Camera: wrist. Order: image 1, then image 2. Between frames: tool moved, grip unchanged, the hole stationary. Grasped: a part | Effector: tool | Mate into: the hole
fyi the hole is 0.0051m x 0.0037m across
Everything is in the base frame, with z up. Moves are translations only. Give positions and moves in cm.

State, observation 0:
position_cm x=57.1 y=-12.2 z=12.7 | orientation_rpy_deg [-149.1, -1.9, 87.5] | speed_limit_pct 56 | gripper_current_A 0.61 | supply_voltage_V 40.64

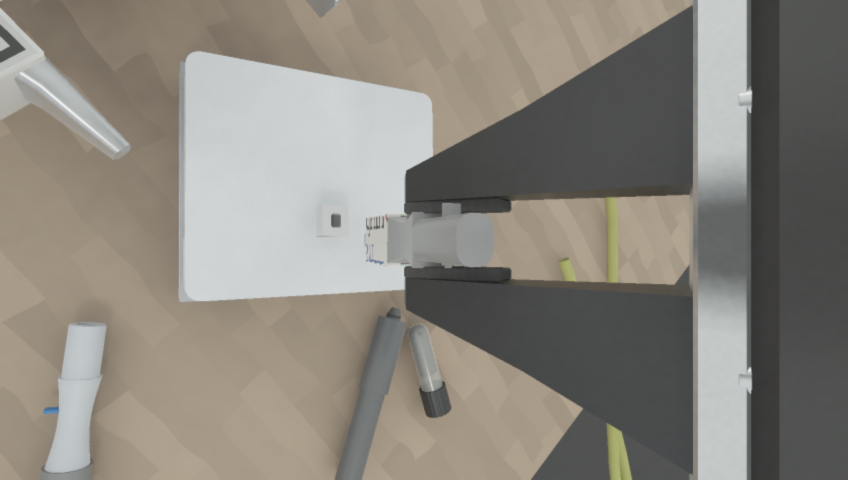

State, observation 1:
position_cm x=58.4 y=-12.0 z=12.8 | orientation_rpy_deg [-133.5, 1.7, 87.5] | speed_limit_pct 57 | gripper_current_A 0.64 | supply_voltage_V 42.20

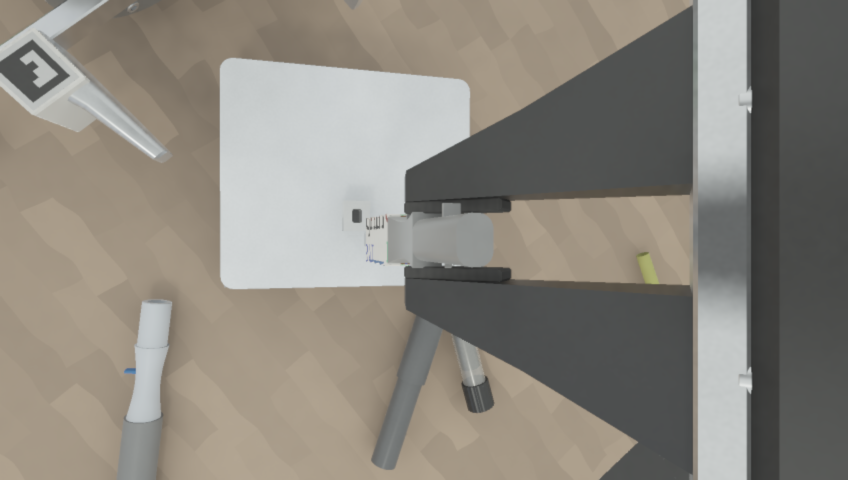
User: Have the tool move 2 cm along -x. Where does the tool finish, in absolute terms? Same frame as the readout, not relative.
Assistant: x=56.4 y=-12.0 z=12.8
